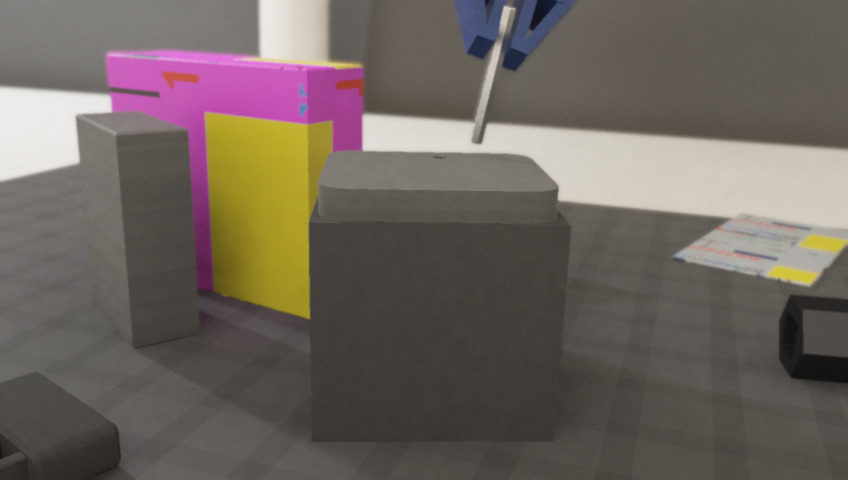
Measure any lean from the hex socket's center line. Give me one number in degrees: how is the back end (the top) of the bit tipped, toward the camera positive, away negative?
+9°

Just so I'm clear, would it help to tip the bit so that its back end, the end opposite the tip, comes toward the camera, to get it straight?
No

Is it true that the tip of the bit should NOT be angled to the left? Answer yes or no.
yes

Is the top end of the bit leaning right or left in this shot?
Right.

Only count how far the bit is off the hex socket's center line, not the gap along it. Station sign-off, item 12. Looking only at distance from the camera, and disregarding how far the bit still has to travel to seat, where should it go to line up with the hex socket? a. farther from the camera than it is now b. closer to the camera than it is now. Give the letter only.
b

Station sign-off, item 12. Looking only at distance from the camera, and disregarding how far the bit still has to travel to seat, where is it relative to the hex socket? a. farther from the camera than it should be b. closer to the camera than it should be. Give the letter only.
a

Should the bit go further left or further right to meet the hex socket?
left

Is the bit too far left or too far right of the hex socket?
right
